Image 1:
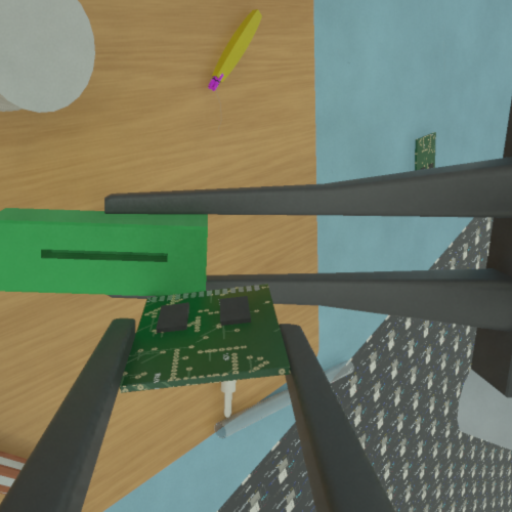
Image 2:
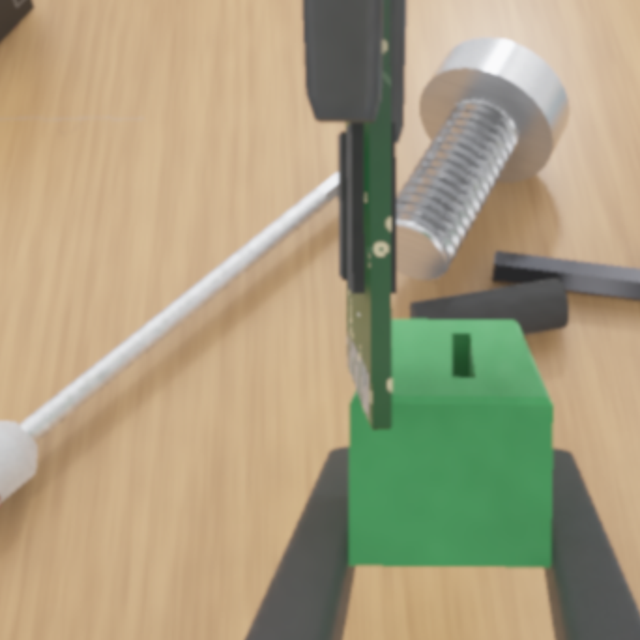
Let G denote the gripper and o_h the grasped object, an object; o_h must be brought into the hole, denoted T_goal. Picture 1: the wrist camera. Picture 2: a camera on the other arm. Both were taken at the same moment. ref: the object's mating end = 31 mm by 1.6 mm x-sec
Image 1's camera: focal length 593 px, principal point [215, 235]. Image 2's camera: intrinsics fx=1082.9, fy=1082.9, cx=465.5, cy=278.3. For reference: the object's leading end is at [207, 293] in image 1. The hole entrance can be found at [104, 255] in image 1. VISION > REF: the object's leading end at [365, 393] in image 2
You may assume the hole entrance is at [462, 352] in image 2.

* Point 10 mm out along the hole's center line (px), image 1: [97, 267]
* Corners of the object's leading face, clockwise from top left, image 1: [147, 297], [267, 283], [268, 289], [148, 303]
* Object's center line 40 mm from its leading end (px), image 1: [205, 365]
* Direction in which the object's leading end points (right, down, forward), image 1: [0.00, -0.25, 0.97]
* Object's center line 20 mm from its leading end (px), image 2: [364, 172]
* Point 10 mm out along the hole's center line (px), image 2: [463, 265]
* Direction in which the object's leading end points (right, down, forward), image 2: [0.00, 1.00, 0.08]
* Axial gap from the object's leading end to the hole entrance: 0.0 cm
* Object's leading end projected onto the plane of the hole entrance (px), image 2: [365, 397]
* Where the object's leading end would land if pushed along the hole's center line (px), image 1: [207, 292]
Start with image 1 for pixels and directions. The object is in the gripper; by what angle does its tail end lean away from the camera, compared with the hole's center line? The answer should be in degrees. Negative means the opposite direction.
1
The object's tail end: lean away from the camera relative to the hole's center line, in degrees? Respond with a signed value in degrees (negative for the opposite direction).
1
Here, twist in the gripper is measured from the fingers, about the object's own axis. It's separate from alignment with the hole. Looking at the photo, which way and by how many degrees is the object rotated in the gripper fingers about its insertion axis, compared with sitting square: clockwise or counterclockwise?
counterclockwise, 9°
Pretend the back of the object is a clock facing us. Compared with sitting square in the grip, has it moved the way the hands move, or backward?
It has moved backward, 9°.
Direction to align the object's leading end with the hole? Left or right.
Left
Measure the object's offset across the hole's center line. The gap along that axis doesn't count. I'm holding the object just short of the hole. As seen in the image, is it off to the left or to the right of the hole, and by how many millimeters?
To the right, 28 mm
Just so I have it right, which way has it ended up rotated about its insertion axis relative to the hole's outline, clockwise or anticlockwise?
Anticlockwise
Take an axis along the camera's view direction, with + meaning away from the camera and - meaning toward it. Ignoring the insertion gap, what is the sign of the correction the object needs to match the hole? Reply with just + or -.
-
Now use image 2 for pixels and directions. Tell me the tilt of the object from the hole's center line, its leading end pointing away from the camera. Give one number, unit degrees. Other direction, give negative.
-1
